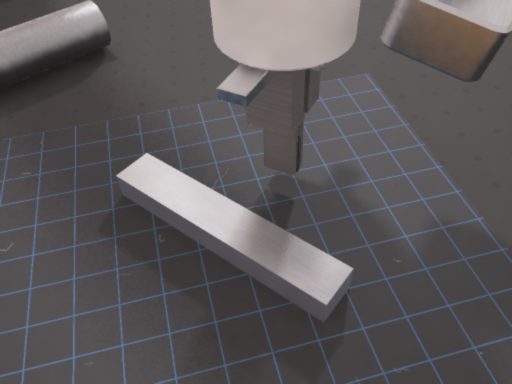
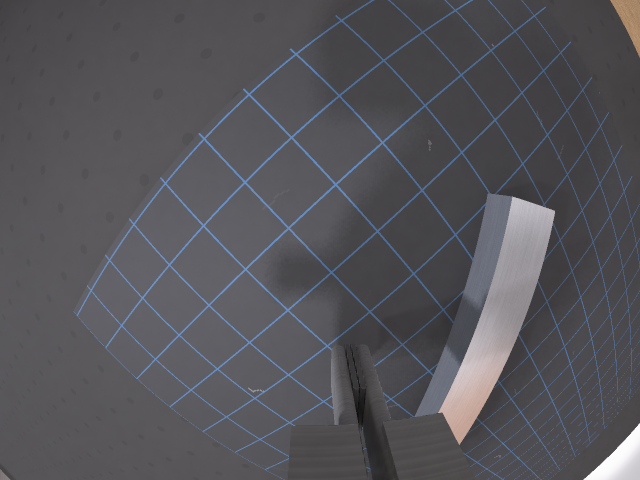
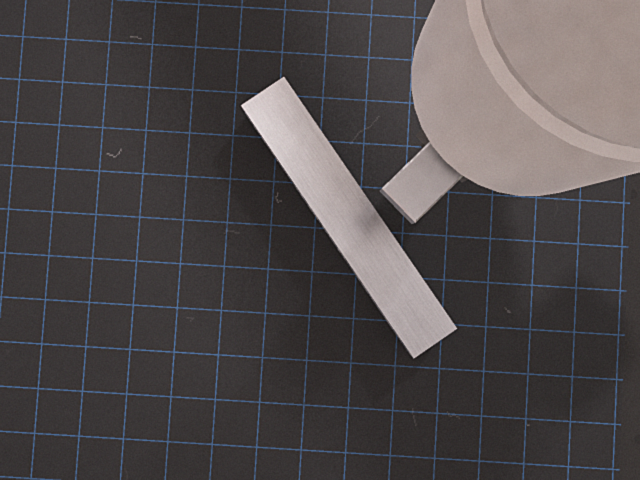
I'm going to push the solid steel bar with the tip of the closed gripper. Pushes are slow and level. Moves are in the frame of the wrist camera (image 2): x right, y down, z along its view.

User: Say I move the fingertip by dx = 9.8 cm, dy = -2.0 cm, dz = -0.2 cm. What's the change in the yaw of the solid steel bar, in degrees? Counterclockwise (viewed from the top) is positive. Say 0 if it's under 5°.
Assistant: -39

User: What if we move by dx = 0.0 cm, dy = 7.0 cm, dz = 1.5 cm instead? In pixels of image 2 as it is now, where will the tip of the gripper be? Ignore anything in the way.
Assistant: (340, 473)

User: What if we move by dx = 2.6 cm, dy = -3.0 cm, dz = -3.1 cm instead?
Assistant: (468, 296)

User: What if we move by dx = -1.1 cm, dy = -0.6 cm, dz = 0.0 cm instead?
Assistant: (317, 350)

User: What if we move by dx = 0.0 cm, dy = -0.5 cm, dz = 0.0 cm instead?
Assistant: (349, 353)
